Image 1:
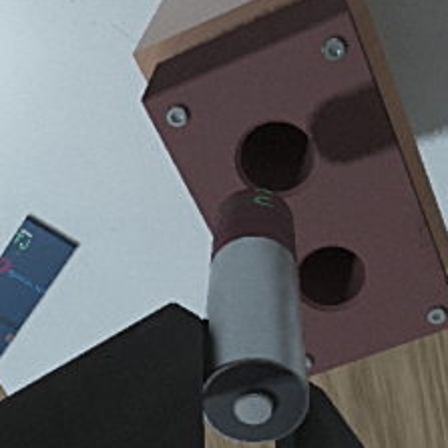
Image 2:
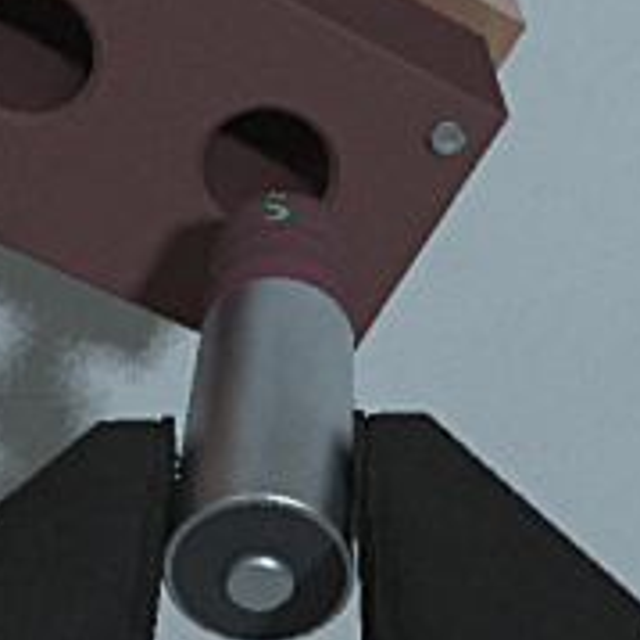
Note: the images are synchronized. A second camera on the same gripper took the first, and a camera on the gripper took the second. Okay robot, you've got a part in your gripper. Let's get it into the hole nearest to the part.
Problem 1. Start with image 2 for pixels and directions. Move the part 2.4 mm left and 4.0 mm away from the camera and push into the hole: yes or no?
Yes. It's already straight, so go ahead.
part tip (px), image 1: (254, 223)
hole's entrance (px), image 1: (277, 159)
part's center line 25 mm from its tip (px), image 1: (254, 298)
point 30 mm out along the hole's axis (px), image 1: (279, 222)
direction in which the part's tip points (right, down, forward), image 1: [-0.04, -0.54, 0.84]
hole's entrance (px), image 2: (266, 173)
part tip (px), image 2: (284, 253)
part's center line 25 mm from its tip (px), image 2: (273, 386)
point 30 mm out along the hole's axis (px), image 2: (258, 298)
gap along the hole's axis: 27.3 mm
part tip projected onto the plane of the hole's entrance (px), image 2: (287, 144)
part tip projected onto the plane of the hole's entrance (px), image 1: (256, 165)
